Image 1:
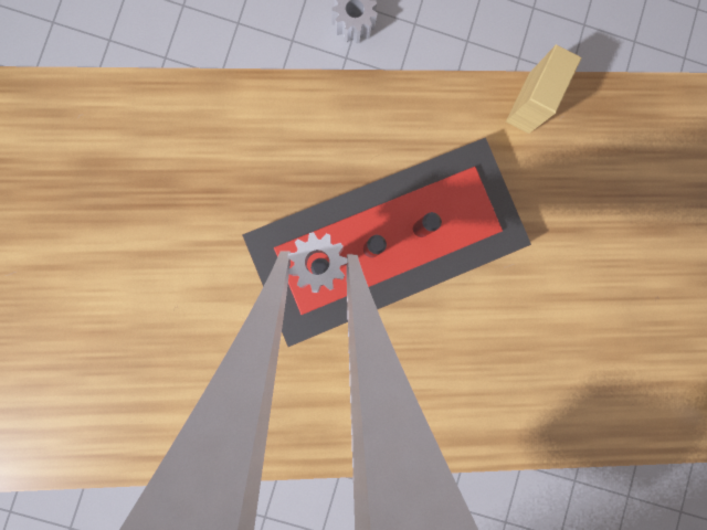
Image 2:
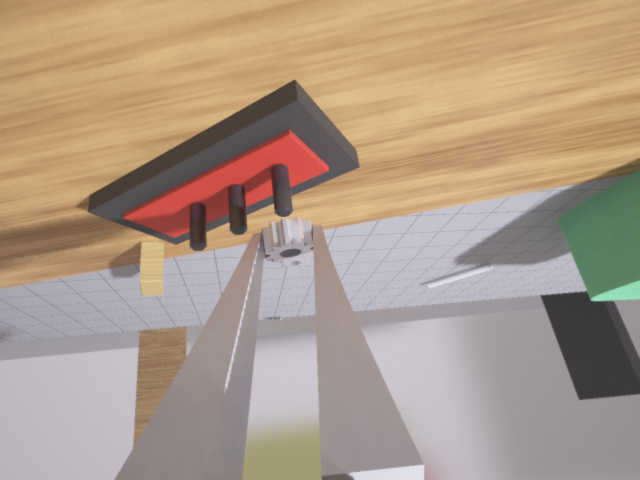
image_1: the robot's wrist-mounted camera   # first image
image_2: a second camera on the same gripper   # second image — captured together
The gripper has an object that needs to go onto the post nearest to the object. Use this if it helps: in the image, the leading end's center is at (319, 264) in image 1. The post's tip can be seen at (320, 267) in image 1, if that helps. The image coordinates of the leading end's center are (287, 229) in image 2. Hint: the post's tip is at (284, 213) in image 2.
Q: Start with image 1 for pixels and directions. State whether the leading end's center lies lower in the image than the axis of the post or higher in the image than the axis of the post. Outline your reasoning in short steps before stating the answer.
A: Leading end at (319, 264), post at (320, 267)
Gap along the axis ≈ 8.0 mm
Pushed straight on, it lands at (319, 265)
Its miss has a component of 2.1 px up in the image
Scale that way ≈ 2.15 px/mm
Offset = 2.1 / 2.15 = 1.0 mm
Answer: Higher

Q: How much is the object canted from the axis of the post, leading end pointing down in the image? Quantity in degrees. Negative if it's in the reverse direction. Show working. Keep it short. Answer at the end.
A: Leading end at (319, 264)
10 mm back along its center line: (317, 262)
If it were straight, that would be at (318, 263)
The difference has a component of 0.4 px up in the image
At about 2.36 px/mm, that's 0.4 / 2.36 = 0.2 mm
Its tail end leans asin(0.2 / 10) = 1° that way, so its leading end points down in the image
Answer: 1
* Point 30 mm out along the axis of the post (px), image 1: (319, 264)
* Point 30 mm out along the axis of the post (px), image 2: (290, 271)
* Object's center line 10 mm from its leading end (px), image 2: (289, 247)
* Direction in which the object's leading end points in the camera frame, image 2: [-0.17, -0.90, 0.39]
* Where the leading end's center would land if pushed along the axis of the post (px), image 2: (285, 214)

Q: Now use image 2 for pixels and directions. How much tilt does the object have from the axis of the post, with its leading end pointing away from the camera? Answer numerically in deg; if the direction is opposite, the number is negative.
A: -1
